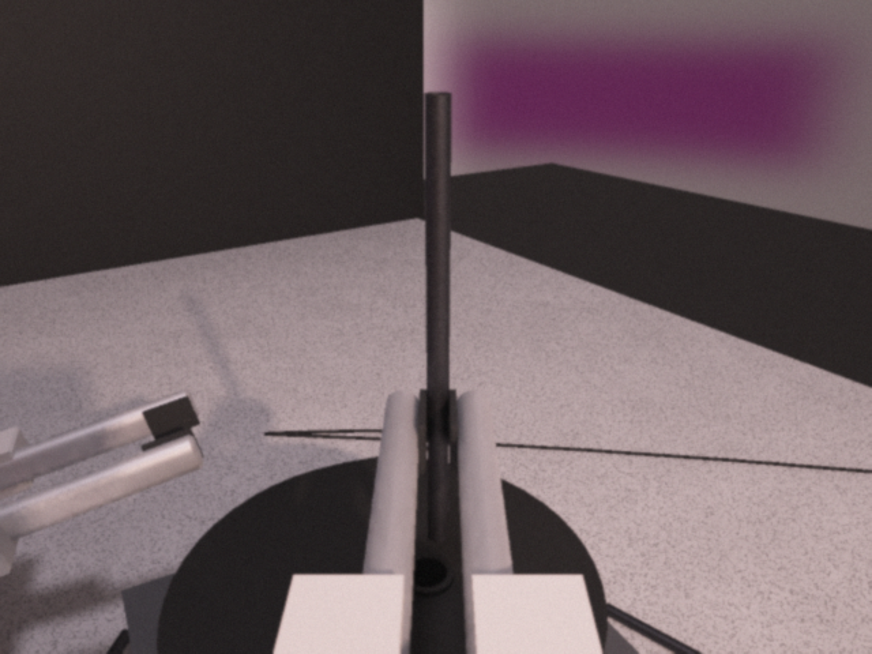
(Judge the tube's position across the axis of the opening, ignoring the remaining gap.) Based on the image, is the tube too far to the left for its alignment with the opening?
No
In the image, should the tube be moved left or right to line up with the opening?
Left
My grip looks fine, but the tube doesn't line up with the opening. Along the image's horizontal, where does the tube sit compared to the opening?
To the right of it.
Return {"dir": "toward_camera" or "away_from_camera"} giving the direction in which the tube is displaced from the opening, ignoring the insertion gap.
{"dir": "toward_camera"}
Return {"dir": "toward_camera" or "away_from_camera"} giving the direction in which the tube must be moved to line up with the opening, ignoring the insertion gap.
{"dir": "away_from_camera"}
